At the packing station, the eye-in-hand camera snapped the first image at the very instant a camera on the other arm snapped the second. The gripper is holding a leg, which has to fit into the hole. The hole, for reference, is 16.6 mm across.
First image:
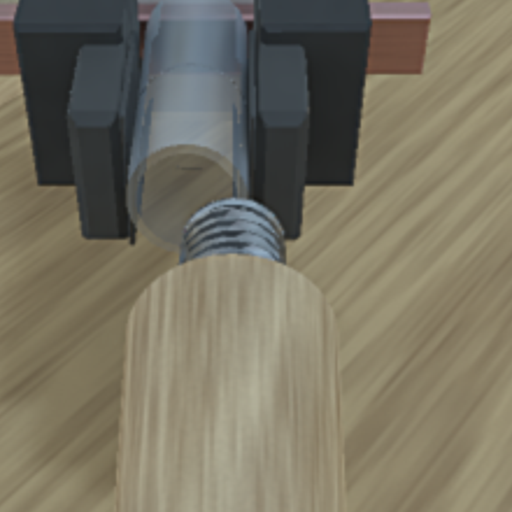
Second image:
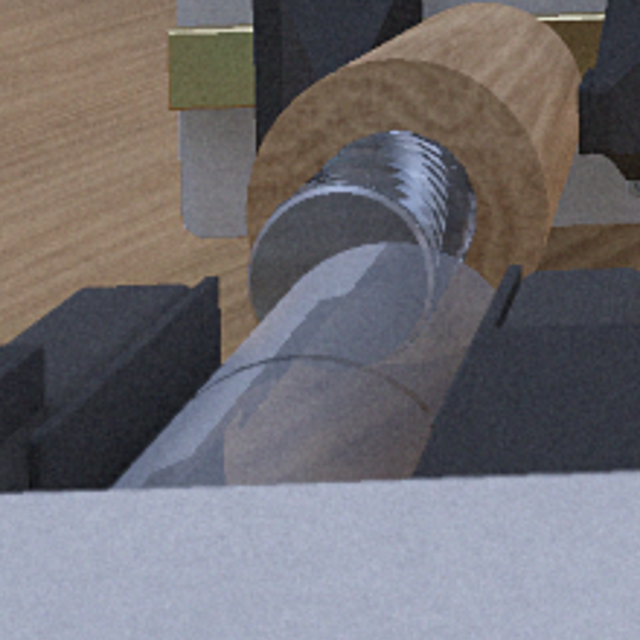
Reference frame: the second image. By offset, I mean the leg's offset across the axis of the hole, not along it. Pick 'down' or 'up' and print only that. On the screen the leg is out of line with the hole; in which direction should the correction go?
down
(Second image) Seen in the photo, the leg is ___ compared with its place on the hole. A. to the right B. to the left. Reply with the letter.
B
